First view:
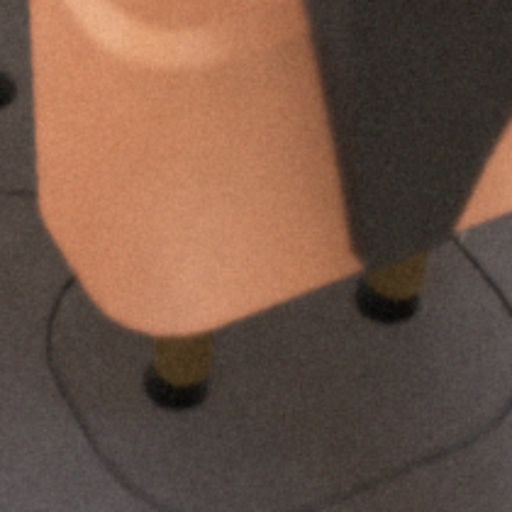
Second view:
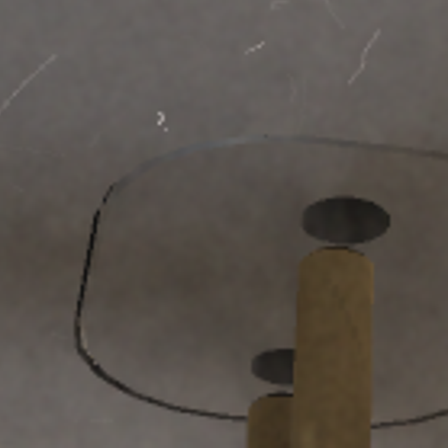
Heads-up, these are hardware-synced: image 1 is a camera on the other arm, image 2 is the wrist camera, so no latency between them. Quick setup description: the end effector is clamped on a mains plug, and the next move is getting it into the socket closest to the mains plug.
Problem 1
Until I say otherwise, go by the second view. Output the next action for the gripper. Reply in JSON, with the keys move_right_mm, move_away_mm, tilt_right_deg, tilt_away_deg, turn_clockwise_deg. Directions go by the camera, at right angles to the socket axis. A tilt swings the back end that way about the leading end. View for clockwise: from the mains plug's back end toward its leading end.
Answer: {"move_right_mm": 0.4, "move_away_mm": -0.1, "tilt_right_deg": 0, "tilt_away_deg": 0, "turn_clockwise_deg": 0}
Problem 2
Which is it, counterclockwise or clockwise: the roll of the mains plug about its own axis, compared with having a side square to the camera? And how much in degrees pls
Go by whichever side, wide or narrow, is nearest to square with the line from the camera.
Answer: Clockwise, 9°
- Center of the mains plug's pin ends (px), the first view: [289, 322]
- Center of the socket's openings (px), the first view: [283, 339]
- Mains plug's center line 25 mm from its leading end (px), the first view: [311, 96]
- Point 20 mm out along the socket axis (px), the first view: [298, 167]
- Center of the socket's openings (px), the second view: [316, 298]
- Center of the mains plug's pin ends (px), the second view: [307, 336]
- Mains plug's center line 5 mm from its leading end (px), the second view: [304, 415]
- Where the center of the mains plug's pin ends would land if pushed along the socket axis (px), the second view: [309, 299]
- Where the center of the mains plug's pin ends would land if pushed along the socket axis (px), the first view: [288, 342]
